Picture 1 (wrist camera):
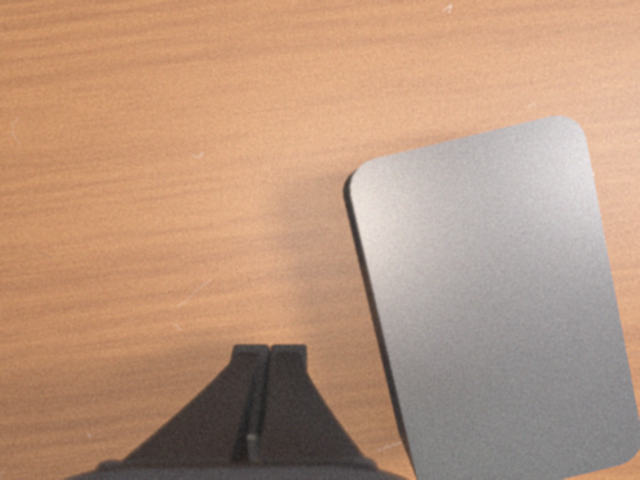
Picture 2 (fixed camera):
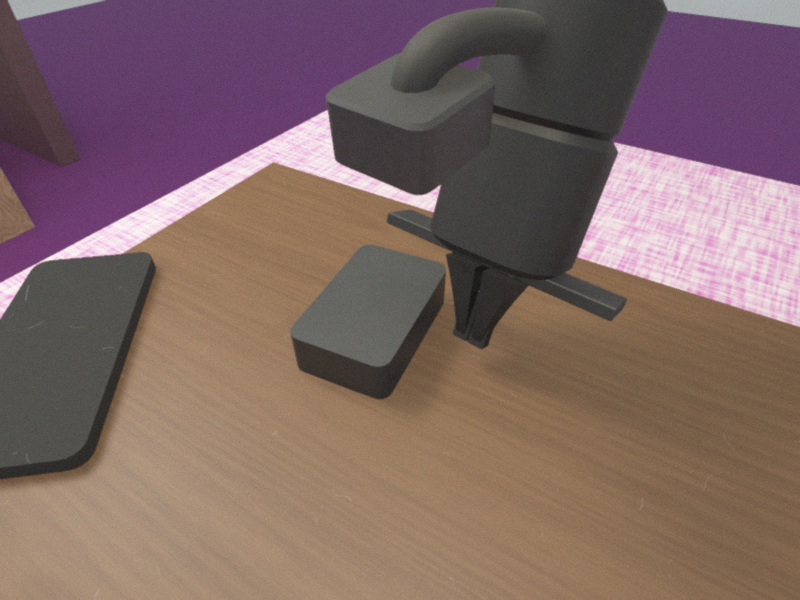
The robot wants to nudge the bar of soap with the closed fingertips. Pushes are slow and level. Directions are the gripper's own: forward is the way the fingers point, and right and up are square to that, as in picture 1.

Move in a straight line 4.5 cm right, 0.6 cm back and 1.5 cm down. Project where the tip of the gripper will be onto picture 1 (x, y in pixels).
(442, 416)

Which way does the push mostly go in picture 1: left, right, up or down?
right

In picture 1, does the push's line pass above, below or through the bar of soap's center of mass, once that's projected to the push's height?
Below it

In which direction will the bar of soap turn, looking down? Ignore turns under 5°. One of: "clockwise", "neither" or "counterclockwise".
counterclockwise
